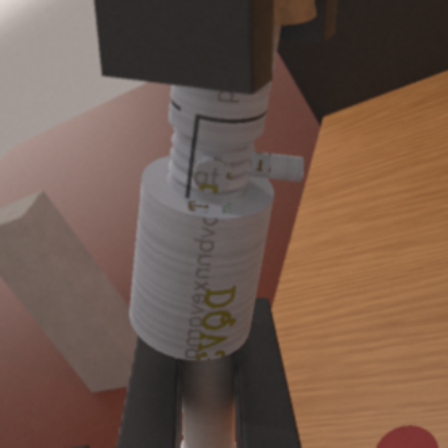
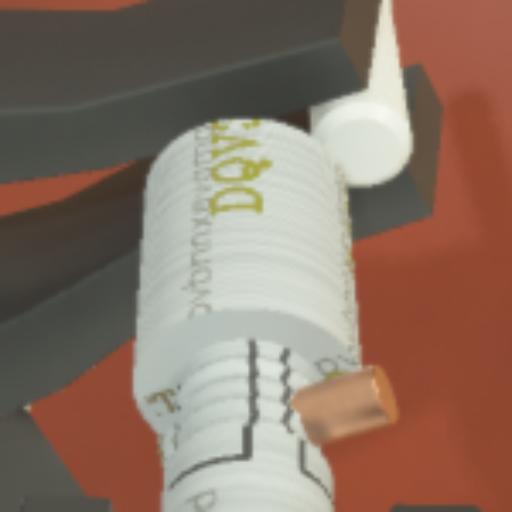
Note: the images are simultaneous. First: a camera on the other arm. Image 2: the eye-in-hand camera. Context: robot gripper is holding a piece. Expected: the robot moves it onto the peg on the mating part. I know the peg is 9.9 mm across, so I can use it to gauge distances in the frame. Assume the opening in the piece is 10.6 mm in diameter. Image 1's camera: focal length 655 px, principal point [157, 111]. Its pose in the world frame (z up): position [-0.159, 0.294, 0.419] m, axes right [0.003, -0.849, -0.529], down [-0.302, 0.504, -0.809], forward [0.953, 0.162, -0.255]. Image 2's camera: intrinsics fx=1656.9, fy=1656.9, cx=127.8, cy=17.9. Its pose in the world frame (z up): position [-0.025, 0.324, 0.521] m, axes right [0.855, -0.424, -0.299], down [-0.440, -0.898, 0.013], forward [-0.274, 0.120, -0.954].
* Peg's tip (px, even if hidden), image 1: [206, 298]
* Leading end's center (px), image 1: [189, 317]
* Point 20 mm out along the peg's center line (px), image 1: [205, 198]
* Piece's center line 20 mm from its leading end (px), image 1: [203, 211]
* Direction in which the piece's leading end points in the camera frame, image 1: [-0.09, 0.92, 0.38]
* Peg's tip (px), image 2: [362, 151]
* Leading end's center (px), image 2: [245, 194]
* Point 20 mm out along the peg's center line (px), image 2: [375, 272]
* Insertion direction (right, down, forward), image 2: [0.07, -0.47, 0.88]
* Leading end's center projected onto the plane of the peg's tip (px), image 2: [246, 170]
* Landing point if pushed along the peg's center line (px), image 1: [190, 339]
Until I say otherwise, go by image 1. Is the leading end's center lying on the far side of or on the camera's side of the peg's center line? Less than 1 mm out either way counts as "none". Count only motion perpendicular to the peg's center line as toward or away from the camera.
Camera's side
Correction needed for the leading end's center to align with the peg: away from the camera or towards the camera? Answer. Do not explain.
Away
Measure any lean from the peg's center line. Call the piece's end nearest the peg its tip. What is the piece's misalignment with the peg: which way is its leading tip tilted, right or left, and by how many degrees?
Left, 7 degrees
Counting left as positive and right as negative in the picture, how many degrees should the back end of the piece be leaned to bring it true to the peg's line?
7°
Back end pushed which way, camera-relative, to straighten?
Away from the camera.
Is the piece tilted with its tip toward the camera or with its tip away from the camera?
It's tilted 3° with its tip away from the camera.
